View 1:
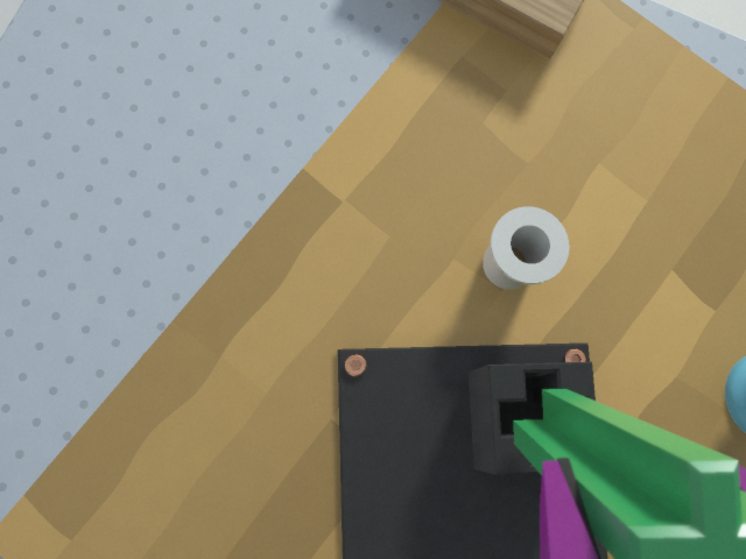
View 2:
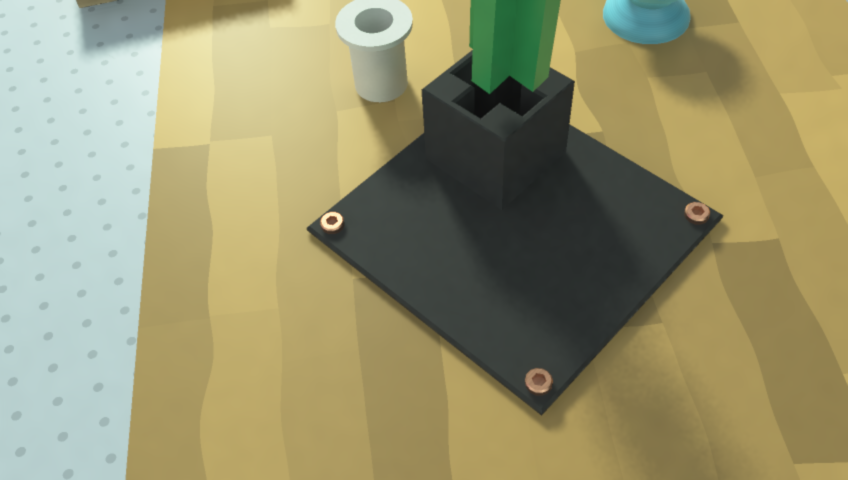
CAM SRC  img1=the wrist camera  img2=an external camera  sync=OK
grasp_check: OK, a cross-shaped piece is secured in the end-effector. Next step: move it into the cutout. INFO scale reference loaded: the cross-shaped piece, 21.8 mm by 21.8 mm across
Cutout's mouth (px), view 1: (545, 417)
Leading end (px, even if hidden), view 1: (555, 430)
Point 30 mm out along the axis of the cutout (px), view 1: (582, 415)
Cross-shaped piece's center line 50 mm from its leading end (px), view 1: (606, 468)
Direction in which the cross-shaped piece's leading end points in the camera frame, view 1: [0.05, 0.06, 1.00]
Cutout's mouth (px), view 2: (497, 84)
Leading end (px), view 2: (507, 64)
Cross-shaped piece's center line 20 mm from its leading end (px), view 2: (512, 13)
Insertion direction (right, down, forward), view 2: [0.05, 0.59, 0.80]
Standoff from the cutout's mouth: 10 mm
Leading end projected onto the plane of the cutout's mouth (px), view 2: (506, 91)
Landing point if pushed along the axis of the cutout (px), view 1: (544, 430)
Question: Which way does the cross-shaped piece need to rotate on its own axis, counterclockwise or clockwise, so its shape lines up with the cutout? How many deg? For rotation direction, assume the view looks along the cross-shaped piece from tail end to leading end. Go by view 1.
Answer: 0 degrees
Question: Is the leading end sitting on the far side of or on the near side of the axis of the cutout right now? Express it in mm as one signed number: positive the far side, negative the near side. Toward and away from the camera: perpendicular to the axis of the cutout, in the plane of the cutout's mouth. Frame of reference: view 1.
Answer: -1
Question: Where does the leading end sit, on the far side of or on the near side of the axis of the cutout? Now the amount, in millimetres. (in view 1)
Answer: Near side, 1 mm
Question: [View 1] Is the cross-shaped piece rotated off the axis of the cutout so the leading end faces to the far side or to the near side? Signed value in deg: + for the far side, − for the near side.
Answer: 7
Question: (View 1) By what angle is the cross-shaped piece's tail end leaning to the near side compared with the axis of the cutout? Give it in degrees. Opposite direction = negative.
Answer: 7
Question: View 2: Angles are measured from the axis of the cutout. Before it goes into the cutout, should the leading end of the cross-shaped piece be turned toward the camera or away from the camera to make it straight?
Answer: toward
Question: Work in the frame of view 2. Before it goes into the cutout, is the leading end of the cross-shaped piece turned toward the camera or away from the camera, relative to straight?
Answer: away
